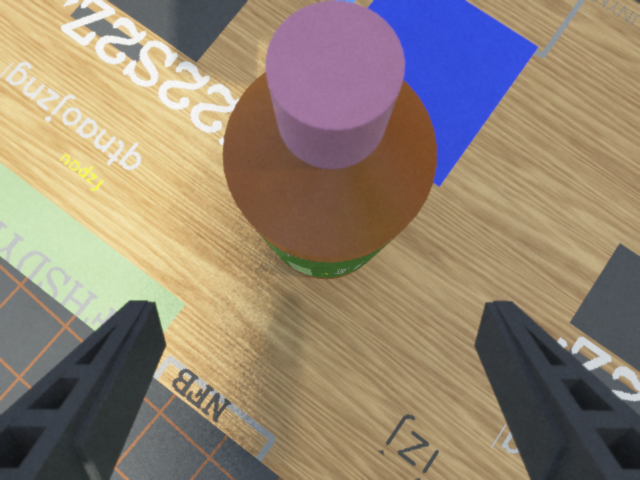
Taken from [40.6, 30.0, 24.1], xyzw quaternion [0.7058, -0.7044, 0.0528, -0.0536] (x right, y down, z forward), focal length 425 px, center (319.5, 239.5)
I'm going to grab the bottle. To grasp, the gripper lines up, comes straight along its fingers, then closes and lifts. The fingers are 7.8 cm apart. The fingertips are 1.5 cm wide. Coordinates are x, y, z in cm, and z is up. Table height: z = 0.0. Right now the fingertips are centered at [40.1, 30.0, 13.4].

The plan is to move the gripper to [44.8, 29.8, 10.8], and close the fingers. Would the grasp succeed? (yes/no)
yes

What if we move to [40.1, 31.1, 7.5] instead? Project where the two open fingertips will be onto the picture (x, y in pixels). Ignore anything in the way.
[189, 316] and [392, 316]

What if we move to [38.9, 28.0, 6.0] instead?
[274, 345] and [462, 345]

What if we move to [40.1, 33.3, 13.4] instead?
[28, 322] and [345, 323]

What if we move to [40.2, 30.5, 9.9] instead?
[186, 316] and [424, 316]
